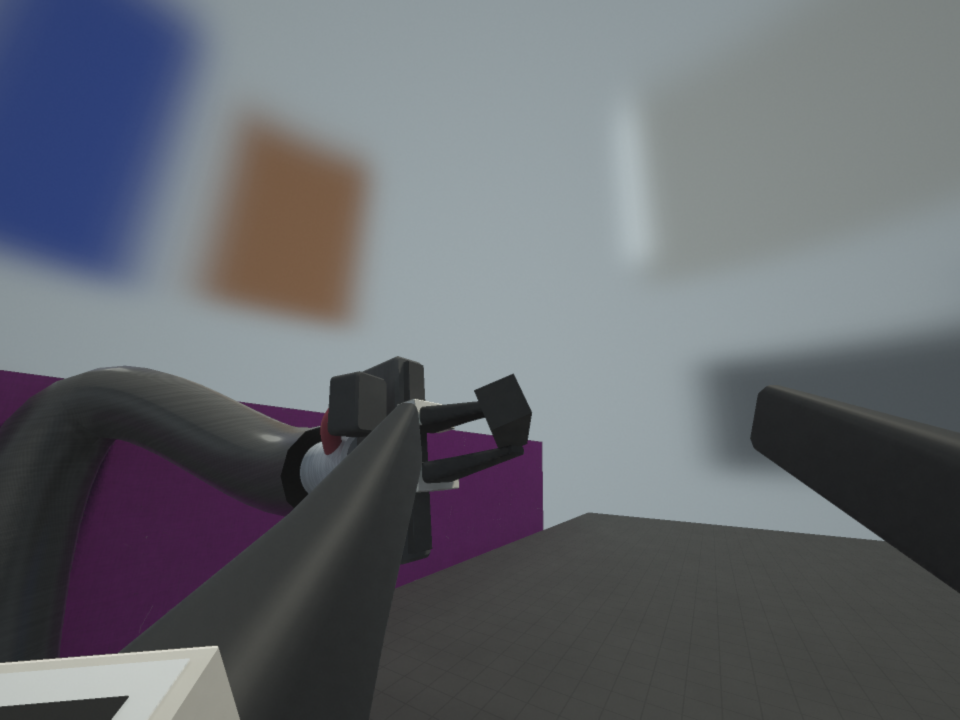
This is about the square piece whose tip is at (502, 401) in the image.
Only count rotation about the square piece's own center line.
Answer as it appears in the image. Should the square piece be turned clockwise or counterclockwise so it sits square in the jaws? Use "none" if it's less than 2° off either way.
clockwise

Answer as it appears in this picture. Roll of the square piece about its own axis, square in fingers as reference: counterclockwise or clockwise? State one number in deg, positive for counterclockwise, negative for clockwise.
17

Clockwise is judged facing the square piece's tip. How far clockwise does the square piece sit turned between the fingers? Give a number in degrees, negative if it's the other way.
-17

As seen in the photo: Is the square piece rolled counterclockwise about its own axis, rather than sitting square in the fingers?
yes

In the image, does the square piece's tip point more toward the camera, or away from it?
toward
